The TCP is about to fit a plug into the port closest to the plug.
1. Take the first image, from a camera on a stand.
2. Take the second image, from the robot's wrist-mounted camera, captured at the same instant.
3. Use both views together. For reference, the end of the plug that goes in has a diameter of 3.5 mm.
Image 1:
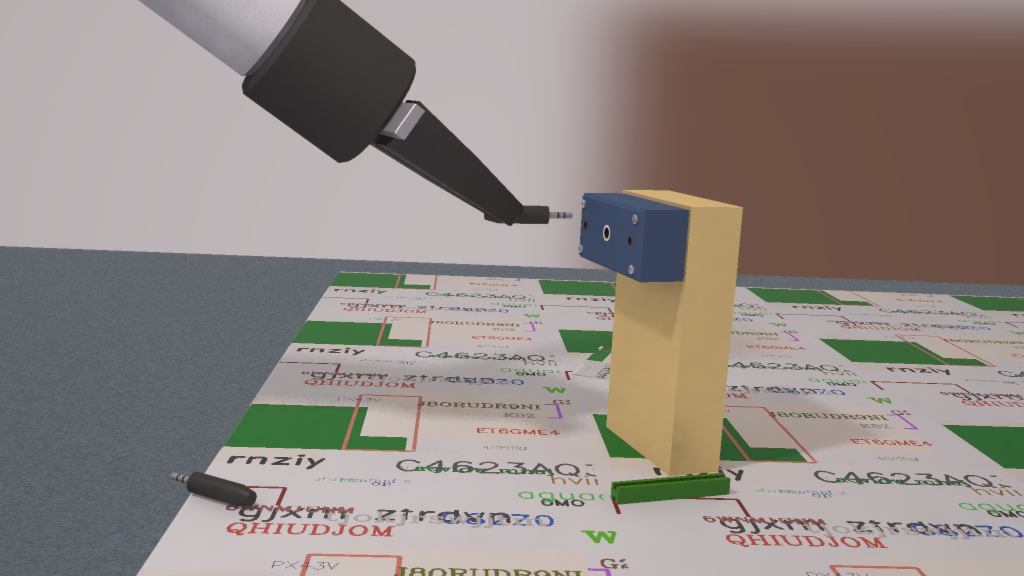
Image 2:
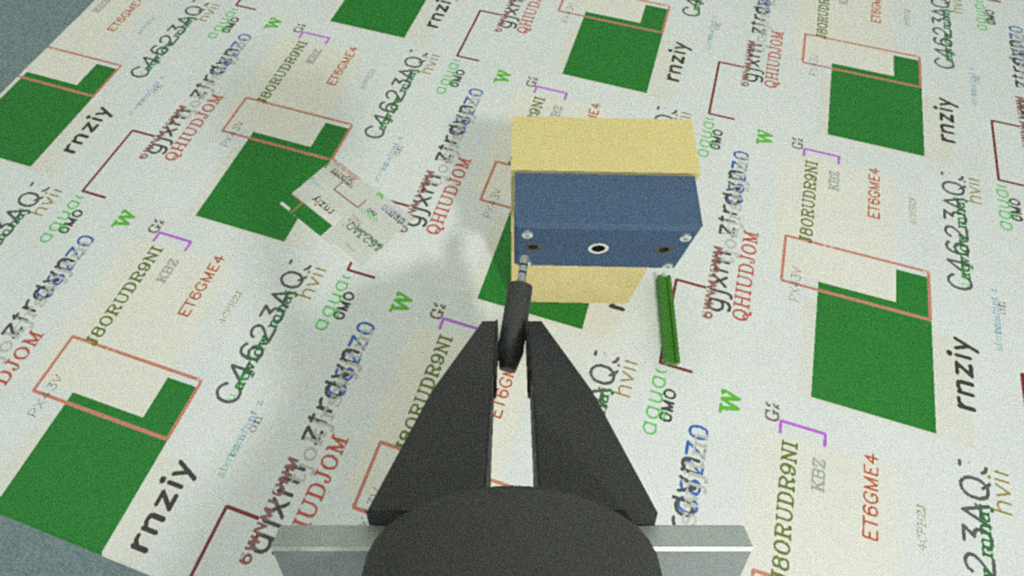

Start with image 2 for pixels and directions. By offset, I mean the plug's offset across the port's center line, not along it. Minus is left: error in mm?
-3.3 mm

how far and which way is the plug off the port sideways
3.3 mm left

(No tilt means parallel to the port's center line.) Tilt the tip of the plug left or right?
Left

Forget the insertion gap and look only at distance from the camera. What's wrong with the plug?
Too close to the camera.

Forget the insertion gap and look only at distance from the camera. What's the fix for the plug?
Move it away from the camera.
